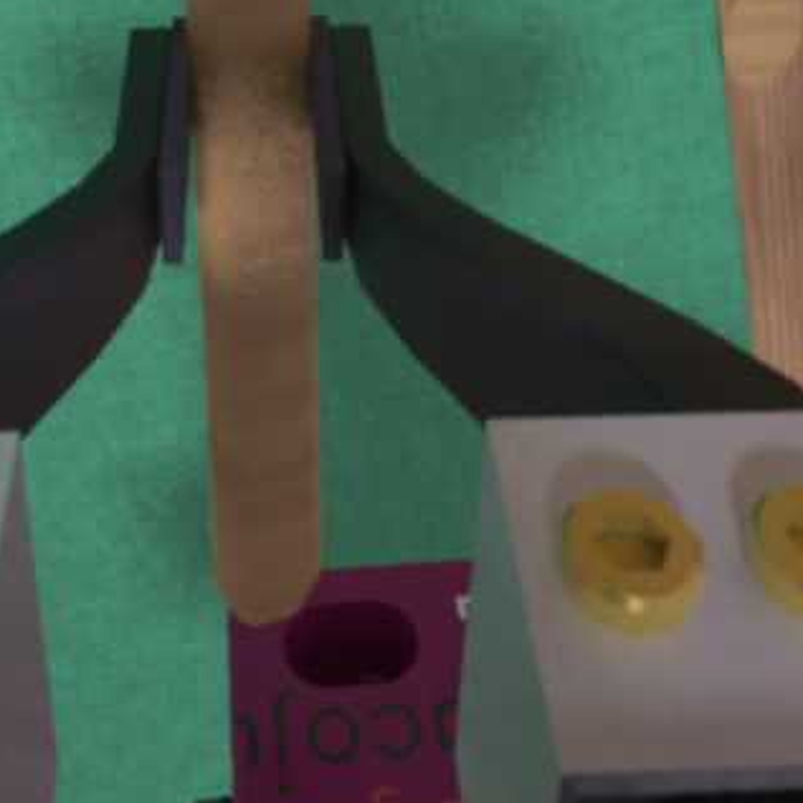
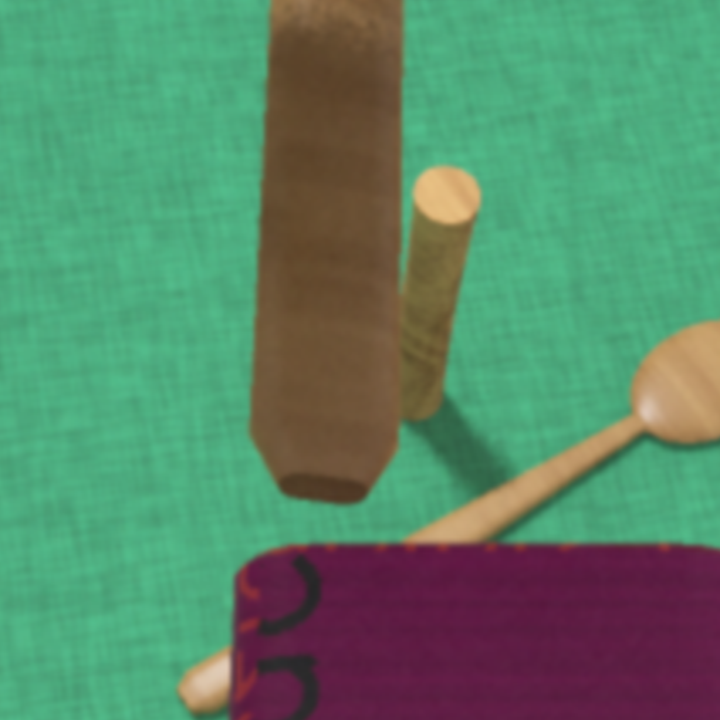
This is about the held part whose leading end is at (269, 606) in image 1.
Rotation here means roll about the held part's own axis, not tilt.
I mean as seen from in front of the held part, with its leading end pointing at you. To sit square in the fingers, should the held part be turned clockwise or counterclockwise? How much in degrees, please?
Counterclockwise, 17.9°
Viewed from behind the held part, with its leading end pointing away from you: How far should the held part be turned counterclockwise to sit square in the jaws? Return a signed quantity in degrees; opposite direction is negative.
-17.9
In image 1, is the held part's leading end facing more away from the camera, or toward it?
Away
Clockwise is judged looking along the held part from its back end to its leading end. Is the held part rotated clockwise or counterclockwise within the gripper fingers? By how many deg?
Counterclockwise, 17.9°
